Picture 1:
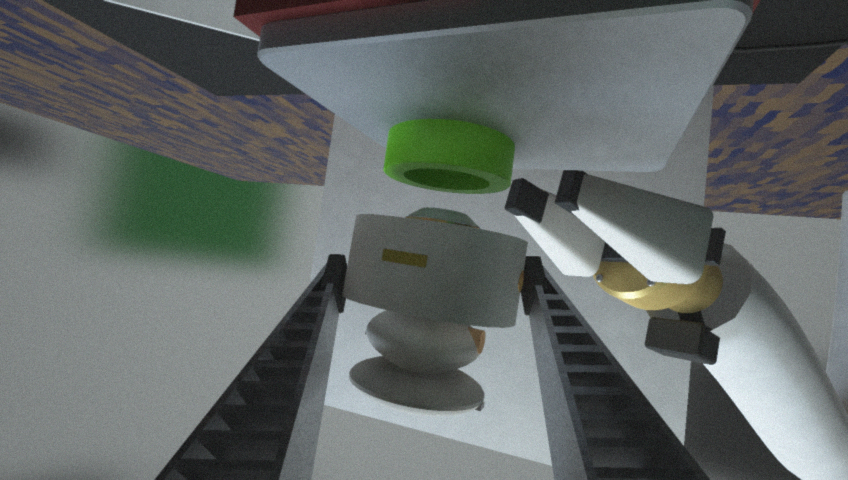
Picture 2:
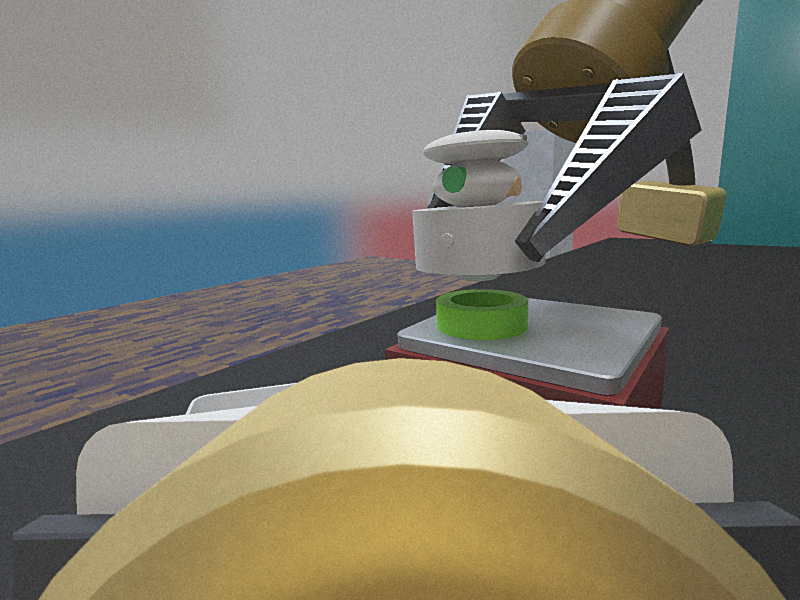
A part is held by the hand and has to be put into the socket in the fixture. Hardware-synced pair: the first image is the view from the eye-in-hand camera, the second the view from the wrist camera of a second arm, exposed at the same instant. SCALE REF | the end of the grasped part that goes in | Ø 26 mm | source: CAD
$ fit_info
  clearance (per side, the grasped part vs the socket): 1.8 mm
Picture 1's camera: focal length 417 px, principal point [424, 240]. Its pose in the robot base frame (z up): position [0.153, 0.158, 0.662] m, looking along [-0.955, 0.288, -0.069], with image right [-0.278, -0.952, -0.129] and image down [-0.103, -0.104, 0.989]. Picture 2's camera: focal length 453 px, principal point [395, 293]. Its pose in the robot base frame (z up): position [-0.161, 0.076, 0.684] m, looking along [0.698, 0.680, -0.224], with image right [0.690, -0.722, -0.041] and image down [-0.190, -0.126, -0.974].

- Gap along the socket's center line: 10.6 mm
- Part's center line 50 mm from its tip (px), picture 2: [475, 167]
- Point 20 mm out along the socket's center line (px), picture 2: [481, 257]
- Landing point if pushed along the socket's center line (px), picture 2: [479, 300]
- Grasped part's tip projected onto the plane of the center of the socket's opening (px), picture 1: [448, 181]
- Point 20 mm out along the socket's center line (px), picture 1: [438, 238]
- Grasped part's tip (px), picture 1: [444, 212]
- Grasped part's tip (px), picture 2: [479, 278]

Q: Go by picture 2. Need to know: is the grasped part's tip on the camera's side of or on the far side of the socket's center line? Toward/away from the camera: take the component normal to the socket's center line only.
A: Camera's side

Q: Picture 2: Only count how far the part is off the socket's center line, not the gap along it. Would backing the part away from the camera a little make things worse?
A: No
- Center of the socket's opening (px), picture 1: [446, 180]

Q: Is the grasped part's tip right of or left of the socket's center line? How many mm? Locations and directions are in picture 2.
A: Left, 0.9 mm

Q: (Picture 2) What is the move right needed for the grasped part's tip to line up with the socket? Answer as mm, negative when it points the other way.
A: 0.9

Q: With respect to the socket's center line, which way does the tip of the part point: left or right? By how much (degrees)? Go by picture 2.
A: Right, 2 degrees

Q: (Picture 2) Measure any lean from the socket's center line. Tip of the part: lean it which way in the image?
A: Left
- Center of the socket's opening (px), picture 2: [481, 299]
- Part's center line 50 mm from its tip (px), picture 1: [420, 357]
